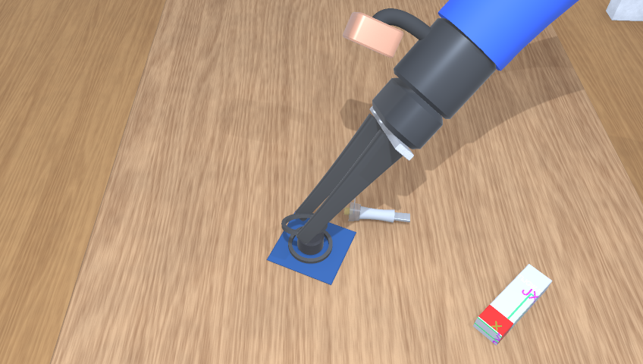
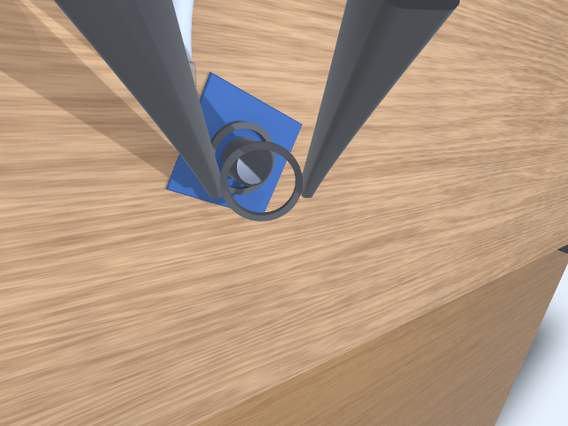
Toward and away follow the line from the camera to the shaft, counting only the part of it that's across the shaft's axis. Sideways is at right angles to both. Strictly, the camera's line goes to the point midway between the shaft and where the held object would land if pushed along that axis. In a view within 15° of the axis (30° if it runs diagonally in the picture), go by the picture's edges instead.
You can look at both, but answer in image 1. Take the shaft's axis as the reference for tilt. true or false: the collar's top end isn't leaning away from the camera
false
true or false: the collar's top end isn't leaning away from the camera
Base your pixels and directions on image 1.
false
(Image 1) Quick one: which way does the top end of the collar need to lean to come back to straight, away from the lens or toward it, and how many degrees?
Toward the lens, 27°
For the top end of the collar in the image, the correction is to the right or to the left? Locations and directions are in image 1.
right
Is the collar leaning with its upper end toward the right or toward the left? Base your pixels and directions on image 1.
Its upper end is leaning toward the left.
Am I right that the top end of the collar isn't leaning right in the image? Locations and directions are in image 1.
Yes
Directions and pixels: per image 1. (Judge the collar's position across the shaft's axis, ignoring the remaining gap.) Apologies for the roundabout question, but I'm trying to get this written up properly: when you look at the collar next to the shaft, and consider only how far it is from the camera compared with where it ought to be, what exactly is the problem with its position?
It's too far from the camera
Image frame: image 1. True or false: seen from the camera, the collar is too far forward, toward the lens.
False
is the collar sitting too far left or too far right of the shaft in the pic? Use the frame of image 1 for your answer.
too far left
